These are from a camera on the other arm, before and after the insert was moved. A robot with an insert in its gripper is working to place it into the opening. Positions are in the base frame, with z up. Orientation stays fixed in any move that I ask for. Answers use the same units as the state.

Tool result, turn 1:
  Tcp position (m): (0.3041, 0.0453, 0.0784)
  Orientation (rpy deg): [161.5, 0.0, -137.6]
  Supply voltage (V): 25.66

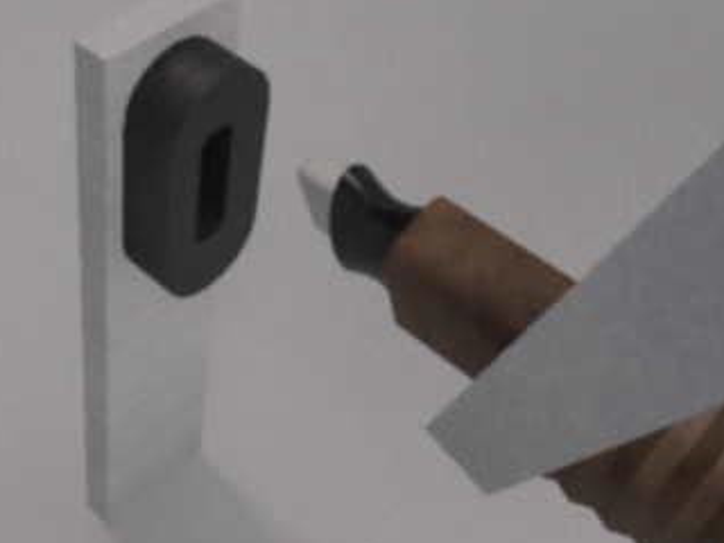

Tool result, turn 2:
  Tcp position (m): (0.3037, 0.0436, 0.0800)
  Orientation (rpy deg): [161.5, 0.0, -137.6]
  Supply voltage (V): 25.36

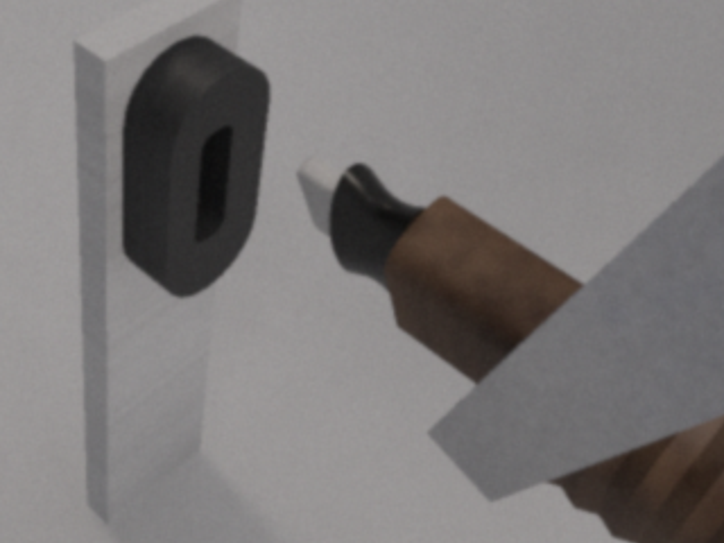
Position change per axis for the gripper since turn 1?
(-0.0004, -0.0017, 0.0016)
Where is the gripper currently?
(0.3037, 0.0436, 0.0800)
